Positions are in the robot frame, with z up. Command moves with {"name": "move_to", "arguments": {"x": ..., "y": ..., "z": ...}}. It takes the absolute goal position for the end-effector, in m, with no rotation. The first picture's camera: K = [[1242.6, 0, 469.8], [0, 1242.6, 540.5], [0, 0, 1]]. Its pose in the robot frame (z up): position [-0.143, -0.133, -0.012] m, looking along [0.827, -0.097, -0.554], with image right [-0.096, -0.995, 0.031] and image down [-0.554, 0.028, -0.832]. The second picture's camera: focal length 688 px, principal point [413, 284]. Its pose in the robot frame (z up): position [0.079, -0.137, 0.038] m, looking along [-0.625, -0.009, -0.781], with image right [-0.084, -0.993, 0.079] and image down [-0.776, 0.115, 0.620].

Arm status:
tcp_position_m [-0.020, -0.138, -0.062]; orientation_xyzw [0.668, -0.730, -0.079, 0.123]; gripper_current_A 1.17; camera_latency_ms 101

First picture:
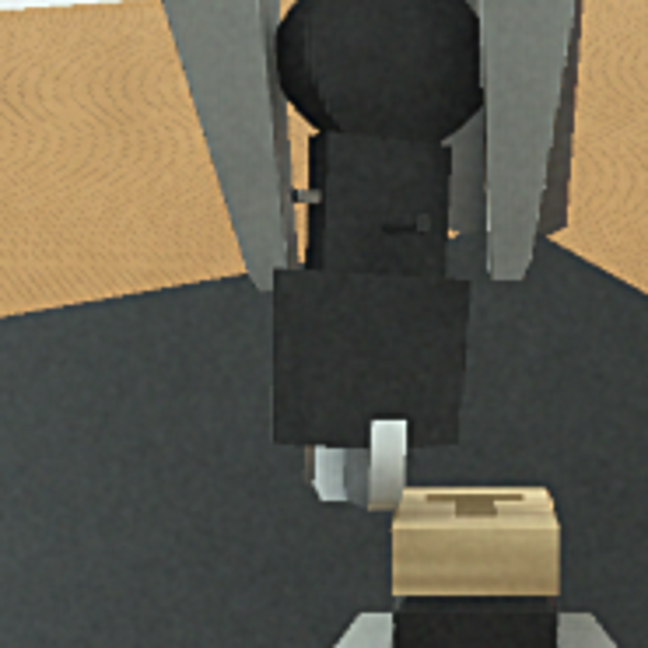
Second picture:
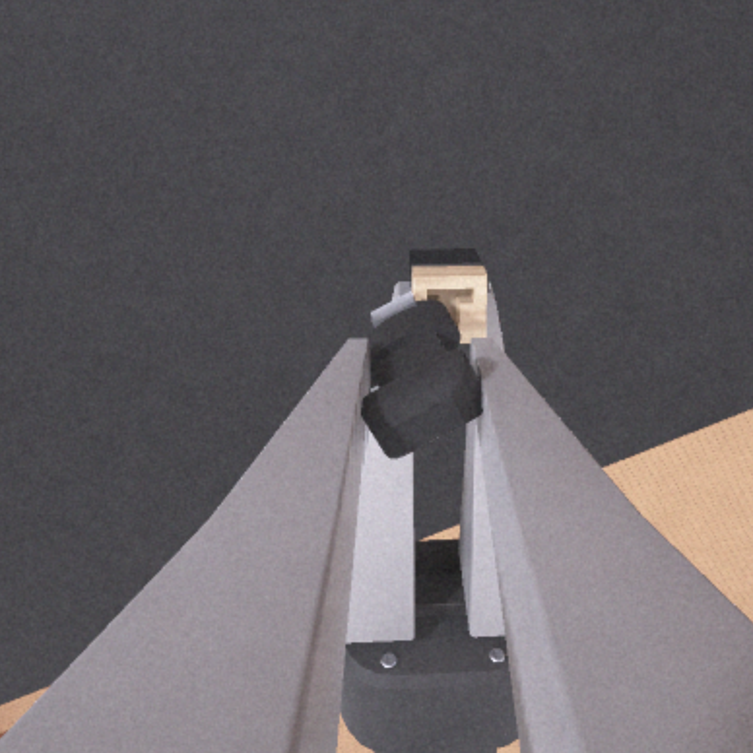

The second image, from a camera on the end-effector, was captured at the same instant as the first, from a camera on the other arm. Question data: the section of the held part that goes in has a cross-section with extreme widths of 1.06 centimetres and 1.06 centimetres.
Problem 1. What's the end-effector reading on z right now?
-0.062

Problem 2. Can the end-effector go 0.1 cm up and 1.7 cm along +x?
{"name": "move_to", "arguments": {"x": -0.003, "y": -0.138, "z": -0.061}}

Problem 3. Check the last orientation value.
[0.668, -0.730, -0.079, 0.123]
